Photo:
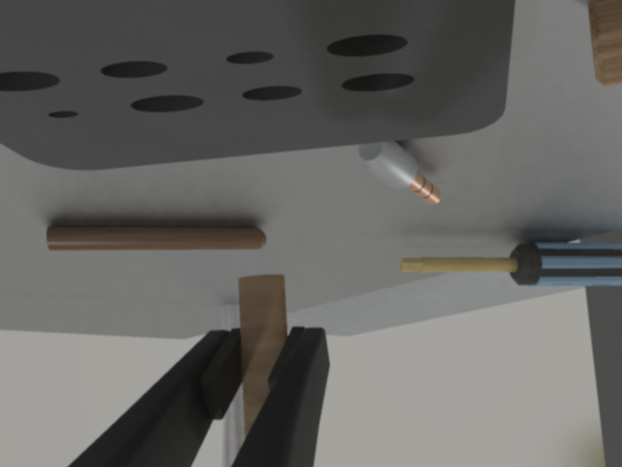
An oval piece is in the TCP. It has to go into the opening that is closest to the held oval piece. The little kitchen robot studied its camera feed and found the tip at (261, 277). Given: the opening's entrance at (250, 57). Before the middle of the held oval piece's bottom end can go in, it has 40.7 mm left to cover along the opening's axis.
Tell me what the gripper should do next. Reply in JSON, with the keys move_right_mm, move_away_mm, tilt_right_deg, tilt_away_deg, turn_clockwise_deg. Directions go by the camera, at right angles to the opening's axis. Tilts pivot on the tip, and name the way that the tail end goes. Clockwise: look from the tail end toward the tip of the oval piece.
{"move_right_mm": -0.1, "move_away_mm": 0.1, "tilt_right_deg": 0, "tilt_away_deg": 0, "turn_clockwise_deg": 0}
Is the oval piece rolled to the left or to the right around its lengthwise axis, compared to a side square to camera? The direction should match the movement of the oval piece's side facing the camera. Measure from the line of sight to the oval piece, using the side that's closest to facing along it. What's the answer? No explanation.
Left
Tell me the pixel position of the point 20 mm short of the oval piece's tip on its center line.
(266, 392)
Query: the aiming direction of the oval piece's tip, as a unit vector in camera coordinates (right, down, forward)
[-0.08, -0.99, 0.13]
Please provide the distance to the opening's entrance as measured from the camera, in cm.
13.8 cm
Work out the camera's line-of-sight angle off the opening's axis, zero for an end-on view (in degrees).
60°
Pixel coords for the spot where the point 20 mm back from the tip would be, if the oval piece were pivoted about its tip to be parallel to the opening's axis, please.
(267, 392)
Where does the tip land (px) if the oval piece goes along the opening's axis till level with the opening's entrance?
(250, 57)
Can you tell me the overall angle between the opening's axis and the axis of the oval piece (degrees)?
0°
